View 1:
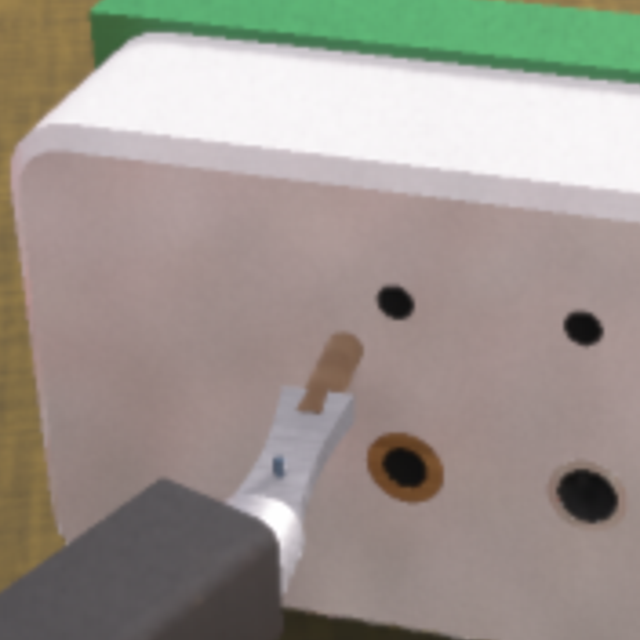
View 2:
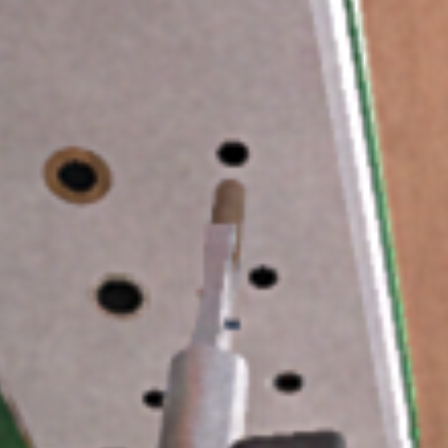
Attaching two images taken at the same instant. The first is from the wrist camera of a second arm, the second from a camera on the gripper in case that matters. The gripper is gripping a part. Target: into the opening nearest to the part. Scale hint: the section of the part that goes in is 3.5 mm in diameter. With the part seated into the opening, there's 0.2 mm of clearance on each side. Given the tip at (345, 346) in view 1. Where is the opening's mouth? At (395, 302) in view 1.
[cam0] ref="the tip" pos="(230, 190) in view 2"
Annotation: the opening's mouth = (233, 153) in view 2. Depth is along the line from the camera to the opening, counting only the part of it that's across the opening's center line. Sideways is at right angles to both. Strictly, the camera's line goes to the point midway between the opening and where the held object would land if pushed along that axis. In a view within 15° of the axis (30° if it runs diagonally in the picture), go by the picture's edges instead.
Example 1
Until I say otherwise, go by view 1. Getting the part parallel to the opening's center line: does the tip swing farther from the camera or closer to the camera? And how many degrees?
farther, 1.0°
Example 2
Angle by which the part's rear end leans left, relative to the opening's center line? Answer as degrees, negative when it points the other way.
-6.9
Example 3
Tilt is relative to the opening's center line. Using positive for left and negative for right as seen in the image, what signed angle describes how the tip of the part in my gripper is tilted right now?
6.9°
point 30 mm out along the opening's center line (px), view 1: (270, 478)
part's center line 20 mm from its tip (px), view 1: (280, 485)
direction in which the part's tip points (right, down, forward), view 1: [0.19, -0.48, 0.86]
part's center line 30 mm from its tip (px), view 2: (205, 401)
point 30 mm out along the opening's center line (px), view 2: (226, 328)
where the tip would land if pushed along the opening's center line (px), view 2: (232, 142)
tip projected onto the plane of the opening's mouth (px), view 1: (380, 298)
